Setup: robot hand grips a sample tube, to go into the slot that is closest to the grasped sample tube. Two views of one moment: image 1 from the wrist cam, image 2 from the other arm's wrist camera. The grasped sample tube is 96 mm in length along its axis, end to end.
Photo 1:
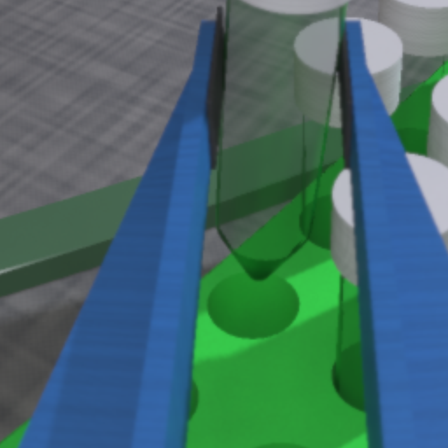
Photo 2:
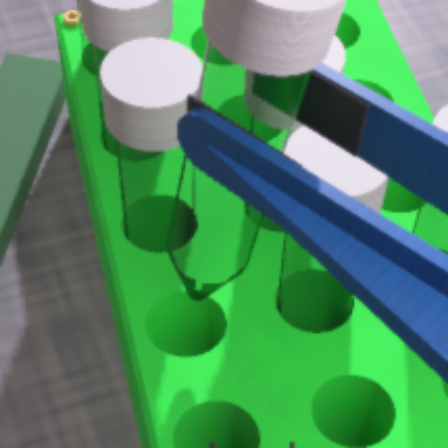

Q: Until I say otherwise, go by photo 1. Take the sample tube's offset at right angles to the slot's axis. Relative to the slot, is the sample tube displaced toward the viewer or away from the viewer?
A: Toward the viewer
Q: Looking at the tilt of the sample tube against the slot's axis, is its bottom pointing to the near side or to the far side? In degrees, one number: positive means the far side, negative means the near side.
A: 8
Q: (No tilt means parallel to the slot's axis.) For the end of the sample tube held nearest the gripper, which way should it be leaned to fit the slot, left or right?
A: left
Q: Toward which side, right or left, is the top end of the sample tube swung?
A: right
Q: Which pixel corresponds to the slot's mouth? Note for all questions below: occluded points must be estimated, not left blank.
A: (253, 304)
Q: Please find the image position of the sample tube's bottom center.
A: (258, 271)
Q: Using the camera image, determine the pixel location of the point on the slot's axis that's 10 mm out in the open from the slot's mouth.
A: (252, 274)
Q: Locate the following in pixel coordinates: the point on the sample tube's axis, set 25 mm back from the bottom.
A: (266, 199)
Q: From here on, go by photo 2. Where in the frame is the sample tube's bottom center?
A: (197, 293)
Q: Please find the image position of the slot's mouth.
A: (186, 323)
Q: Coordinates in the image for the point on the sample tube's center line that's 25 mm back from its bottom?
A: (213, 229)
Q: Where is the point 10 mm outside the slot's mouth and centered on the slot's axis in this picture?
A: (185, 300)
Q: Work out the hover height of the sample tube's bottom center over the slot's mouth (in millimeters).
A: 14
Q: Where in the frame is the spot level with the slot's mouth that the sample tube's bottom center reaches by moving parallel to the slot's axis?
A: (197, 324)
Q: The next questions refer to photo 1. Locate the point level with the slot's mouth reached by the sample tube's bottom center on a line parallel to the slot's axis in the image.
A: (259, 311)
